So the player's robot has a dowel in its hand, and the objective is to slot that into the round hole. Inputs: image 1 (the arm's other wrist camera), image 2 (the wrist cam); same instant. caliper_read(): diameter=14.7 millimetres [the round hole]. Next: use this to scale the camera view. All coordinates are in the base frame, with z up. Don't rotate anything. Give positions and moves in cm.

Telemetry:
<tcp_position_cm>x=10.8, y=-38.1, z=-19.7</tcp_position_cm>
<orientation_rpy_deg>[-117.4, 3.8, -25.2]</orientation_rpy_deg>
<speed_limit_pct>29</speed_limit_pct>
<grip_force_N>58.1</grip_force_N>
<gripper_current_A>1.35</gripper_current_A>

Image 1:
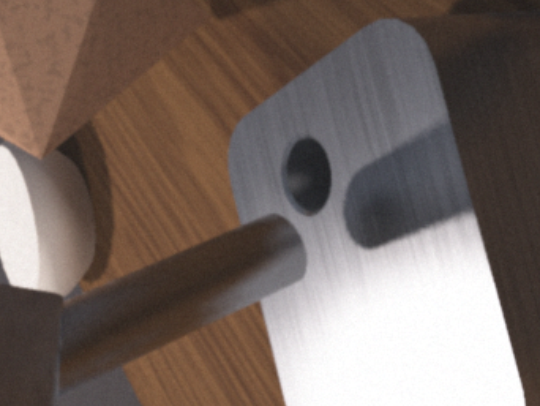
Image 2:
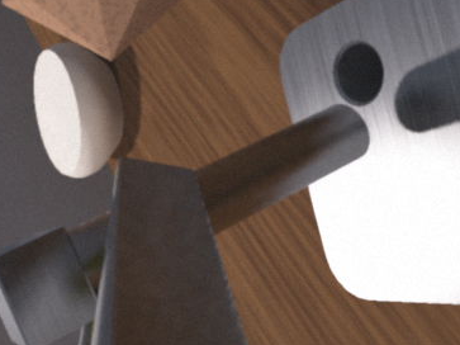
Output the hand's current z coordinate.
-19.7
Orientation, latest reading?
[-117.4, 3.8, -25.2]
